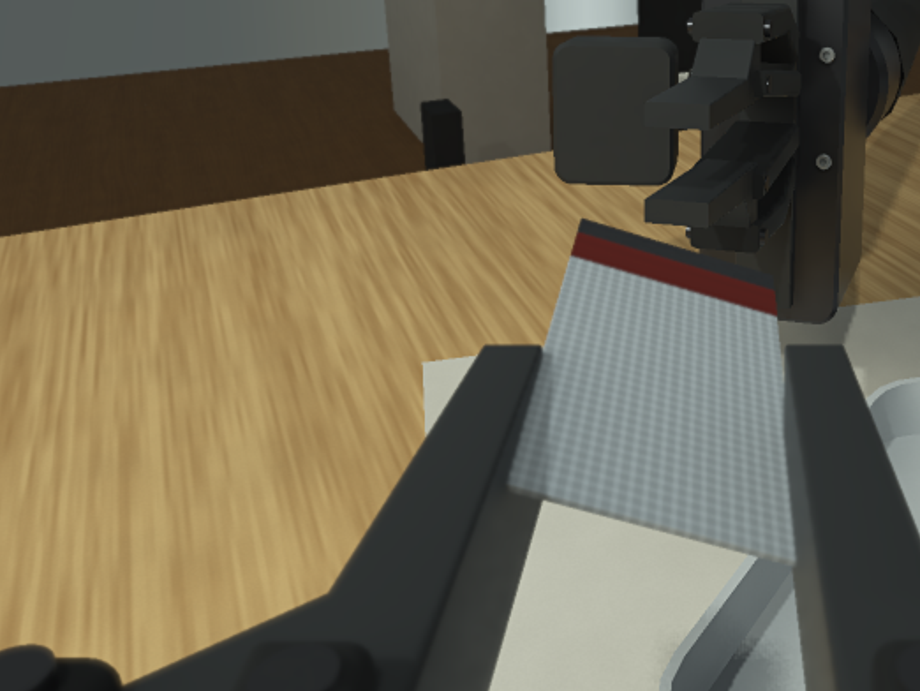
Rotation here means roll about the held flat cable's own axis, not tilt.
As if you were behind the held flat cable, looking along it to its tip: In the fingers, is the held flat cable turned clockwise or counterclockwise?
clockwise
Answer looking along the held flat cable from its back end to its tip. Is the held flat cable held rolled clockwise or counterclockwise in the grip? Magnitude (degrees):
clockwise, 19 degrees
